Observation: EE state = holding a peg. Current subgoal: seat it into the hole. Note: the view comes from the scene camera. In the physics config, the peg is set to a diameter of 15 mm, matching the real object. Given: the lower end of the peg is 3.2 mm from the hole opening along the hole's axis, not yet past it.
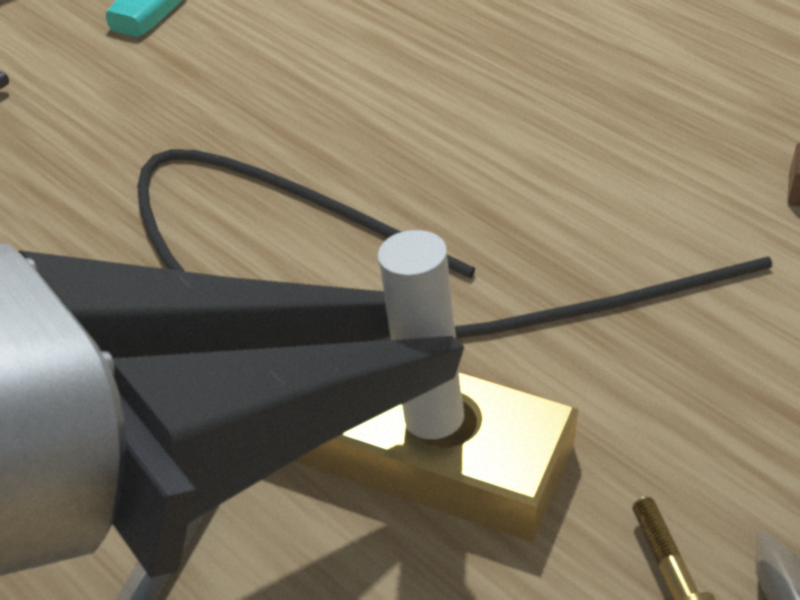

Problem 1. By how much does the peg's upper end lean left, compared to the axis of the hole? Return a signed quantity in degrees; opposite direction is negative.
5
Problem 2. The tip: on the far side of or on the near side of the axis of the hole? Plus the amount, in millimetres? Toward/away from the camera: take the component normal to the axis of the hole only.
2 mm to the near side
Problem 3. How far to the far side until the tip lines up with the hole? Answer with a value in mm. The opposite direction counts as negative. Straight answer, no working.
2
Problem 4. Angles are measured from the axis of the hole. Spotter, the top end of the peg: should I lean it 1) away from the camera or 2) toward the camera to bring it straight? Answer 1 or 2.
2
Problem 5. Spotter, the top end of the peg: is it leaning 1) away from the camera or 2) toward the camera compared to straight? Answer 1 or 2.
1
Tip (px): (433, 416)
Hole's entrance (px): (444, 417)
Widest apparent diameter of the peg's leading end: 60 px
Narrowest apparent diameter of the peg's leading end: 44 px
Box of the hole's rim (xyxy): [412, 393, 477, 443]
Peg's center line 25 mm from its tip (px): (424, 344)
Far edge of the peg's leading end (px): (434, 394)
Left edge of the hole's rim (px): (412, 417)
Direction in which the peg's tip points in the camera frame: [0.11, 0.74, 0.67]
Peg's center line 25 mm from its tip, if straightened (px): (433, 347)
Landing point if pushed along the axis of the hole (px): (433, 424)
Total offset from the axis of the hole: 4 mm
